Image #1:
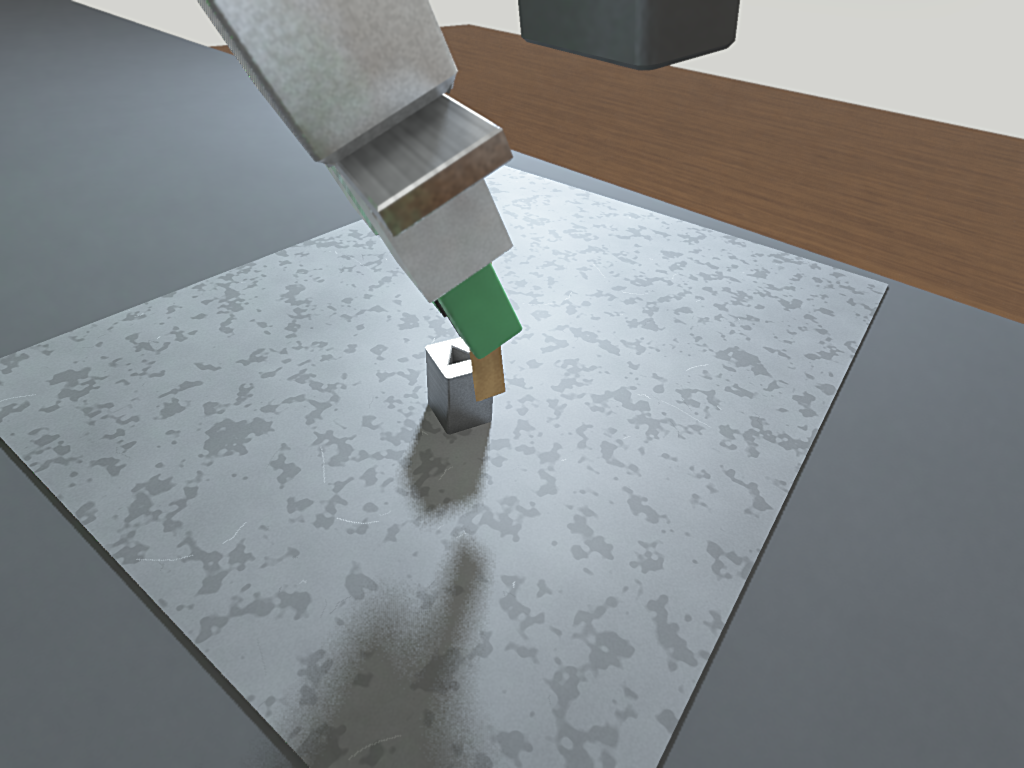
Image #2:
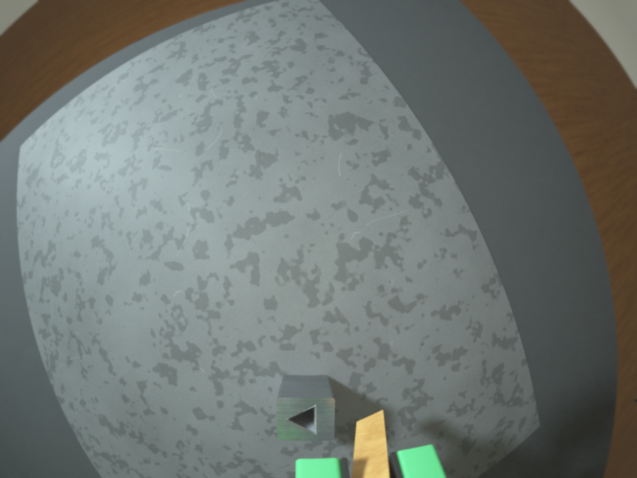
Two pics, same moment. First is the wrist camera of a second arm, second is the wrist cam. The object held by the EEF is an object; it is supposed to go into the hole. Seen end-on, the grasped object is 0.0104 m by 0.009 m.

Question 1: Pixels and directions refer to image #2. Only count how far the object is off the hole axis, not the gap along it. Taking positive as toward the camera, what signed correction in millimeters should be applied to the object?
+6.8 mm
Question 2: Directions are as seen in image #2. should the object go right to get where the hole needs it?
no
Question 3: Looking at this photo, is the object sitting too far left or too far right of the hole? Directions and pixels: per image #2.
It's sitting too far right.
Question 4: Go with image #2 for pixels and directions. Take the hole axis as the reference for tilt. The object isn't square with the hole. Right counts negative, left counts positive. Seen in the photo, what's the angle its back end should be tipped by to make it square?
-12.6°
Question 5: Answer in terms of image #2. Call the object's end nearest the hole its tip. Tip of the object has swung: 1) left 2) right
2
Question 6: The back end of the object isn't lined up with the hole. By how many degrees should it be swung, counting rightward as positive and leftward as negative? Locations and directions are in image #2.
+12.6°
